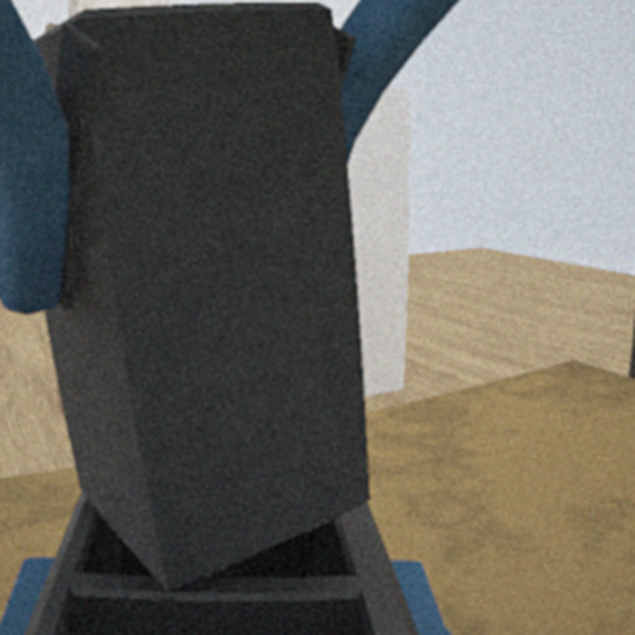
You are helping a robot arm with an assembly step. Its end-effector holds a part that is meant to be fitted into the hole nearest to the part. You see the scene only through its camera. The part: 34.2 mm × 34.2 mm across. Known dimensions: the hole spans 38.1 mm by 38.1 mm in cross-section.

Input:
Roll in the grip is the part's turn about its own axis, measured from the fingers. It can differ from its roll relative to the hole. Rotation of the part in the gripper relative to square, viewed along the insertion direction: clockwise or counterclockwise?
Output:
Clockwise
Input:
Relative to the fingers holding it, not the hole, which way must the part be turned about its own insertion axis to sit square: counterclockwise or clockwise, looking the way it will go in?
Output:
Counterclockwise
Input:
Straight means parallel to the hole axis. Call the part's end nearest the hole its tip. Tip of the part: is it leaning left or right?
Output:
Right.
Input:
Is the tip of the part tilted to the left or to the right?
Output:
The tip is tilted to the right.
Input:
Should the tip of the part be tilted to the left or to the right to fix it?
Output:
The tip should be tilted to the left.
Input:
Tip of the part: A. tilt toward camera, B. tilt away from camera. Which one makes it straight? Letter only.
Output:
A
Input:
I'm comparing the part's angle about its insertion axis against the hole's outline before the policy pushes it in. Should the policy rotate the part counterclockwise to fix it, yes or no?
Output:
No.
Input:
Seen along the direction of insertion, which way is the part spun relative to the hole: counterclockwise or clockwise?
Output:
It's spun counterclockwise.
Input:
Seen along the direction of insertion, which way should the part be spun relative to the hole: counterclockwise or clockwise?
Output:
It should be spun clockwise.
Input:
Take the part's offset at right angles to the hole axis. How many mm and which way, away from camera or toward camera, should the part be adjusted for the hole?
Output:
2.6 mm away from the camera.
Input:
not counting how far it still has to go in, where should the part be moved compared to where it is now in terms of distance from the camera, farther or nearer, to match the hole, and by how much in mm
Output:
farther, 2.6 mm
